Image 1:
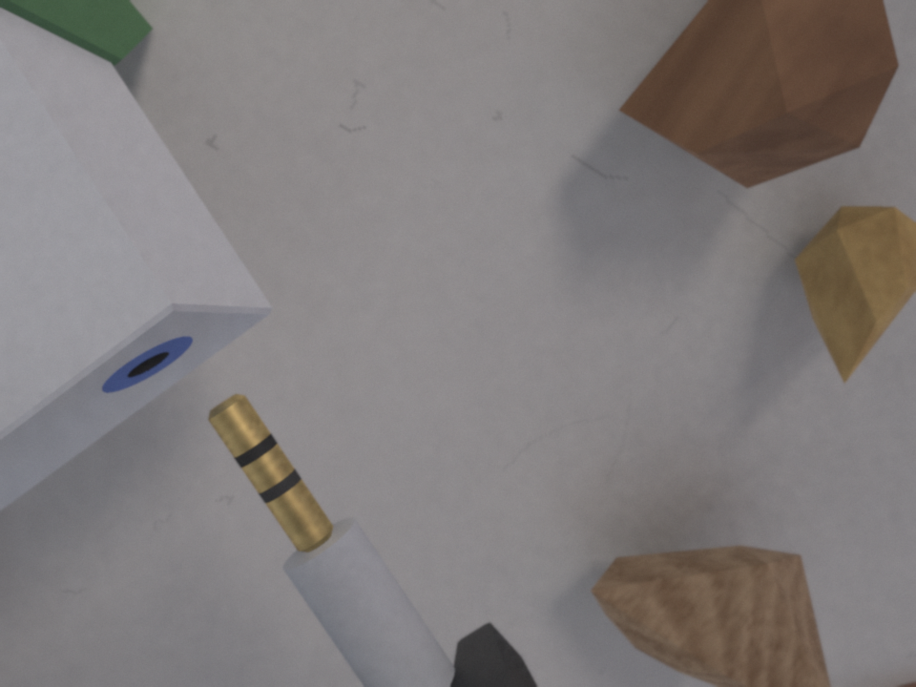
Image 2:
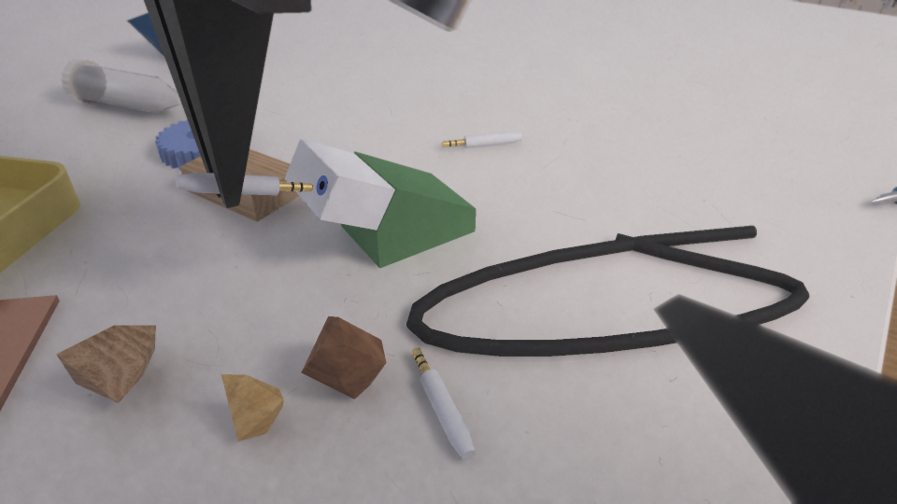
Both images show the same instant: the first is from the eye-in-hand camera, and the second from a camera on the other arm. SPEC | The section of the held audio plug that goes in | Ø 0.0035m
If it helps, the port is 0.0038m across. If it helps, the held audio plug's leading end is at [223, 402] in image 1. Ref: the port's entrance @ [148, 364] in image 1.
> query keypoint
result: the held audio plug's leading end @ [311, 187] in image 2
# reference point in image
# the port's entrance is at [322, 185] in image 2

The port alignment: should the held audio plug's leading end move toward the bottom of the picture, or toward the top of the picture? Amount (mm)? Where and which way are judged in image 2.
up, 1.7 mm

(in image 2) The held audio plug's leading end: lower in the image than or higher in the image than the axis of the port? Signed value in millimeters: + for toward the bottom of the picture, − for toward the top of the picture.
1.7

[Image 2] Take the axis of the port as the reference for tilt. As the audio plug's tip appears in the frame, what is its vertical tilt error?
Tip tilted up

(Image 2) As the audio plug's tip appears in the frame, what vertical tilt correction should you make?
Tip tilted down

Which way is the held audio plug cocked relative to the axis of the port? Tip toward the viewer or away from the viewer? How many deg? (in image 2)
toward, 7.1°

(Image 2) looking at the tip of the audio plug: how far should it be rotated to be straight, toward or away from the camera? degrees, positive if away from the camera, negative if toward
+7.1°

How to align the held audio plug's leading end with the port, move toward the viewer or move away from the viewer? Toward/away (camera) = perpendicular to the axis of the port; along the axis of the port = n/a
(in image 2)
away

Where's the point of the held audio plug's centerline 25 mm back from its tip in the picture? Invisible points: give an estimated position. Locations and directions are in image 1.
[391, 649]

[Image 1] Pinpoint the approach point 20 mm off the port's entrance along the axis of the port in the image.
[282, 573]

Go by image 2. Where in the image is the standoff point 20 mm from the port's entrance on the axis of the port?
[276, 174]

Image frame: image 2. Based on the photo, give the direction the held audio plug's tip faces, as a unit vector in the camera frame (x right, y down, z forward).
[0.82, -0.02, 0.57]

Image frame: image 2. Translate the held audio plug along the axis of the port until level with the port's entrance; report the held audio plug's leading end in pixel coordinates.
[325, 190]

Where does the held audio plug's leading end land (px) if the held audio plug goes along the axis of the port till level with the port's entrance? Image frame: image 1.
[183, 340]

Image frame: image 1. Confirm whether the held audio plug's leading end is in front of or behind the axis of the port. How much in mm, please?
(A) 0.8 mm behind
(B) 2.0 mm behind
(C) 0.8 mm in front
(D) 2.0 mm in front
C

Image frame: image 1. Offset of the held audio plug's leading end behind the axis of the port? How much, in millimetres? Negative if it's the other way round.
-0.8
